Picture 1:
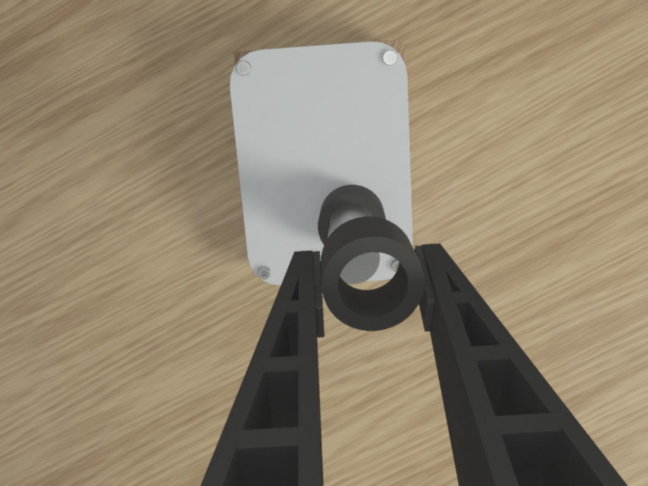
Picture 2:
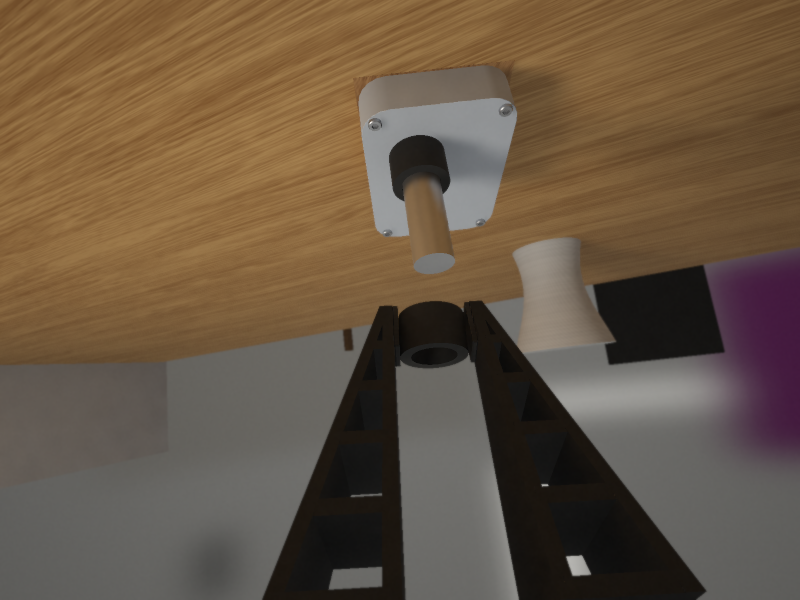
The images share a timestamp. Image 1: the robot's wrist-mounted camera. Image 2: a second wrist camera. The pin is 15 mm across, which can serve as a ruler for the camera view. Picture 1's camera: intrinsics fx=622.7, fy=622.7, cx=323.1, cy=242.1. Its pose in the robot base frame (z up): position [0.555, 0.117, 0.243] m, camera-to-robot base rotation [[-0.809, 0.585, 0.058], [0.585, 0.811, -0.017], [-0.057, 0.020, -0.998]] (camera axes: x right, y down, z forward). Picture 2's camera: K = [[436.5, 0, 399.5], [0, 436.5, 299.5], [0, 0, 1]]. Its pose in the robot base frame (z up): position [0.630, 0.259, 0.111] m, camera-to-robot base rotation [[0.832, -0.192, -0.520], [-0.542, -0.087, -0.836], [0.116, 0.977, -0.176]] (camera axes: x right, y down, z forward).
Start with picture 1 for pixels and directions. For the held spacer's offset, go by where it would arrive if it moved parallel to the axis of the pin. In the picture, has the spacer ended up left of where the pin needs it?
No
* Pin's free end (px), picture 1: (352, 258)
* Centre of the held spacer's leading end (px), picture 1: (367, 260)
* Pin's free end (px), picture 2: (434, 263)
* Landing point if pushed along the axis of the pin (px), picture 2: (423, 271)

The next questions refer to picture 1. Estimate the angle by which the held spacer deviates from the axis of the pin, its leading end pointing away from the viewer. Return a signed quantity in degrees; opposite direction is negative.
-4

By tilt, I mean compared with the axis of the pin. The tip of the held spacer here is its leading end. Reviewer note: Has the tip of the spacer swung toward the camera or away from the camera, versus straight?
The tip has swung 4° toward the camera.
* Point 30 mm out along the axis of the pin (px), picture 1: (353, 297)

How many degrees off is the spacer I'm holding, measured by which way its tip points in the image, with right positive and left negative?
-3°

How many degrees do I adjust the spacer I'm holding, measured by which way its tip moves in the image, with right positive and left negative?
3°
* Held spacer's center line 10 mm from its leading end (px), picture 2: (433, 342)

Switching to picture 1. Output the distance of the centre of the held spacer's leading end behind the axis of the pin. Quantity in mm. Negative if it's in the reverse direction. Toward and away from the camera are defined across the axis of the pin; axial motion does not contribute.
-5
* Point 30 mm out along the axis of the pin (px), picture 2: (447, 343)
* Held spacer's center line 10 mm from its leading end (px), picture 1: (371, 276)
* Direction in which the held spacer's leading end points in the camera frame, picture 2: [-0.05, -0.87, 0.48]
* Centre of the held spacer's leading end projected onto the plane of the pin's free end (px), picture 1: (365, 240)
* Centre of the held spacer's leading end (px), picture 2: (430, 316)
